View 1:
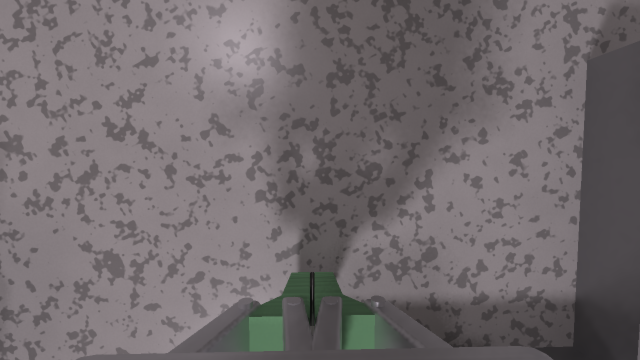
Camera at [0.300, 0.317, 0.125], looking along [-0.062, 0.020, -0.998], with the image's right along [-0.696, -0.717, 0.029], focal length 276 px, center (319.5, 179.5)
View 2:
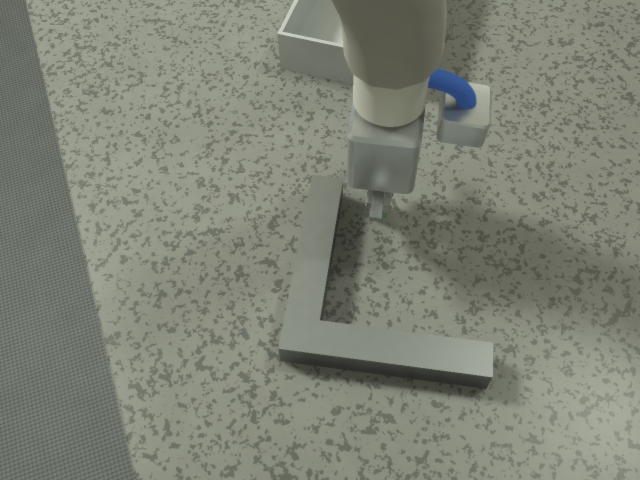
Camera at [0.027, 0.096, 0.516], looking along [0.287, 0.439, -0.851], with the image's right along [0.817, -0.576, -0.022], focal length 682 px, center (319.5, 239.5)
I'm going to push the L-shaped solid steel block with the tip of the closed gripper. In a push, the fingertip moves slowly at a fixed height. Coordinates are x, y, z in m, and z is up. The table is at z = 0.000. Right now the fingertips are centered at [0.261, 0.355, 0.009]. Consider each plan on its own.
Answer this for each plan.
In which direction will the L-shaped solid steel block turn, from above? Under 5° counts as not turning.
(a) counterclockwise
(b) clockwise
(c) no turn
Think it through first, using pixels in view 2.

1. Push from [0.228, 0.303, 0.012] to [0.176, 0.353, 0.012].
Center of mass: [351, 302]
Path: [386, 264] to [302, 254]
Looking along the push, its line passes 0.040 m right of the center of mass.
Pushing on the right turns it counterclockwise.
Answer: a

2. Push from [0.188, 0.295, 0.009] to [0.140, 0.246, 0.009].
Center of mass: [351, 302]
Path: [353, 297] to [342, 376]
Looking along the push, its line passes 0.001 m left of the center of mass.
That leaves almost no lever to turn it.
Answer: c

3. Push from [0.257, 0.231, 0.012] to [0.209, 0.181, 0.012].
Center of mass: [351, 302]
Path: [469, 308] to [465, 389]
Looking along the push, its line passes 0.095 m left of the center of mass.
Pushing on the left turns it clockwise.
Answer: b

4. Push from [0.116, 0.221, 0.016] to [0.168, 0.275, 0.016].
Center of mass: [351, 302]
Path: [336, 416] to [349, 324]
Looking along the push, its line passes 0.001 m right of the center of mass.
That leaves almost no lever to turn it.
Answer: c

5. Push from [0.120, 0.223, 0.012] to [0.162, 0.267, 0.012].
Center of mass: [351, 302]
Path: [338, 413] to [348, 338]
Looking along the push, its line passes 0.002 m right of the center of mass.
That leaves almost no lever to turn it.
Answer: c

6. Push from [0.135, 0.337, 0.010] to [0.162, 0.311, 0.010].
Center of mass: [351, 302]
Path: [272, 293] to [317, 299]
Looking along the push, its line passes 0.001 m left of the center of mass.
That leaves almost no lever to turn it.
Answer: c
